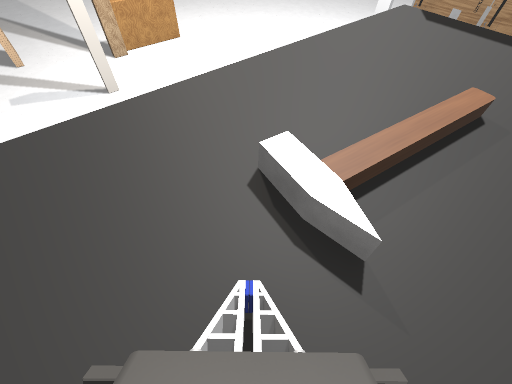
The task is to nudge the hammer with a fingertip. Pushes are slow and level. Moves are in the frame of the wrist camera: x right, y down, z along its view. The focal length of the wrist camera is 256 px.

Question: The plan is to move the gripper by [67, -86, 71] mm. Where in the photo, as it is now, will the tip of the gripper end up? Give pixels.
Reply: [326, 162]

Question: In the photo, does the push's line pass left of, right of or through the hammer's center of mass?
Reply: Through it

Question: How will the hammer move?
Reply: It slides along with almost no turn.
